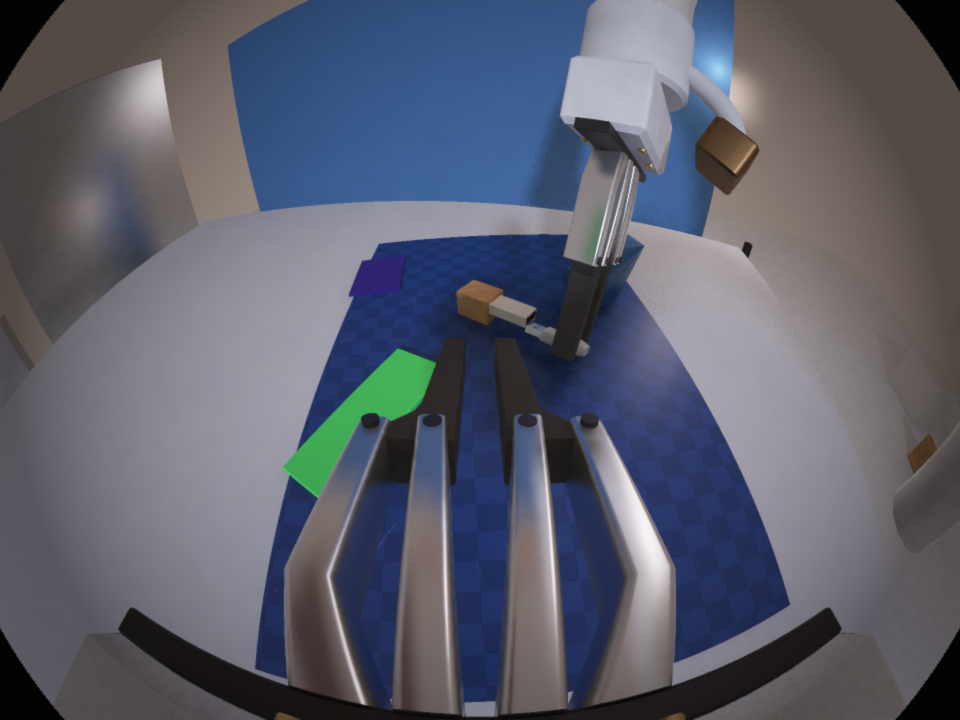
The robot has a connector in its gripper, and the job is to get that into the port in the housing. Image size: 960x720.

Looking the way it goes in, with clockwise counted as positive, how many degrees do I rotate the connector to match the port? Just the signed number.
-20
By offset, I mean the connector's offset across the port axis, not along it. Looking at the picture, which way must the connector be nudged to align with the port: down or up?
Up
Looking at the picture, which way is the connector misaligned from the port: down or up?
Down
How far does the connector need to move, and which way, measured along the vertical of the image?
6.2 mm toward the top
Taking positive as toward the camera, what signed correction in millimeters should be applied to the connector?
-6.6 mm
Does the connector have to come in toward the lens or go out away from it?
out
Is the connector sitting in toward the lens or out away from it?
in
